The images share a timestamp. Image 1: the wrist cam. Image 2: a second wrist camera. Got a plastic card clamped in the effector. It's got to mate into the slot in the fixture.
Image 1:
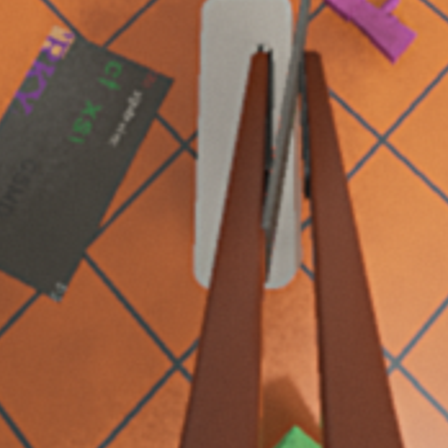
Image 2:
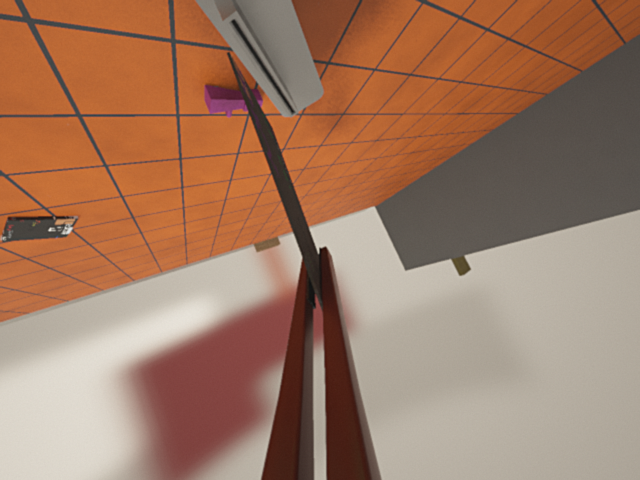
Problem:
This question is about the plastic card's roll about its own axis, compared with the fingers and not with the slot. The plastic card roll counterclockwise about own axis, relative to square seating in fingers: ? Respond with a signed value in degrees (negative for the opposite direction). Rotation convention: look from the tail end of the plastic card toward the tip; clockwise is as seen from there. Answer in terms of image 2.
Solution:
-10
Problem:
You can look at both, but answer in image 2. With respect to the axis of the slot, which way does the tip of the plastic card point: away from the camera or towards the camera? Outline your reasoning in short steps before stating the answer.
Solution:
If it were straight, the plastic card would be seen about 51° from end-on
It's seen about 61° from end-on
Its tail end leans 61 - 51 = 10° away from the camera, so its tip points towards the camera
Answer: towards
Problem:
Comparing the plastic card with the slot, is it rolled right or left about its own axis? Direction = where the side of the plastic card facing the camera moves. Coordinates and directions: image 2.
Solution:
right
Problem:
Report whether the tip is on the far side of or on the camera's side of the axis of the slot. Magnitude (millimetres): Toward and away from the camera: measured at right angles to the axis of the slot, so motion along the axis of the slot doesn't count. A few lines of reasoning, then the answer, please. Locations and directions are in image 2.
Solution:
Tip at [256, 100], slot at [271, 79]
Gap along the axis ≈ 11.9 mm
Pushed straight in, it lands at [244, 75]
Its miss has a component of 15.2 px towards the camera
Scale that way ≈ 2.03 px/mm
Offset = 15.2 / 2.03 = 7.5 mm
Answer: 7.5 mm to the camera's side
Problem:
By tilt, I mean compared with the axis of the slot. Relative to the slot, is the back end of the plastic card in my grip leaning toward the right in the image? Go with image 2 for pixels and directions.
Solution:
No
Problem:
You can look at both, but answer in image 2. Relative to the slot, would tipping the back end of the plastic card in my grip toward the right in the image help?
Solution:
Yes
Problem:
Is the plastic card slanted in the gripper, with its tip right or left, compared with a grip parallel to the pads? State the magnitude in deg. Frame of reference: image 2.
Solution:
2 deg right
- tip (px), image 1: [284, 170]
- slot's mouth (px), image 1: [259, 140]
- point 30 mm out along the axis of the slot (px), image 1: [244, 125]
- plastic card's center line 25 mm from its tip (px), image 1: [287, 142]
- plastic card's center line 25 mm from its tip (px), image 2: [278, 161]
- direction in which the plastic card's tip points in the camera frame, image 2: [-0.34, -0.94, -0.06]
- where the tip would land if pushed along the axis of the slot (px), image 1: [288, 173]
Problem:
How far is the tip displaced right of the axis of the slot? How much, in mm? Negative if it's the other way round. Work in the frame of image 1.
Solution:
7.9
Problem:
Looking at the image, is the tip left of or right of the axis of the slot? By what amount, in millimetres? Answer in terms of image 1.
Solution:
7.9 mm right
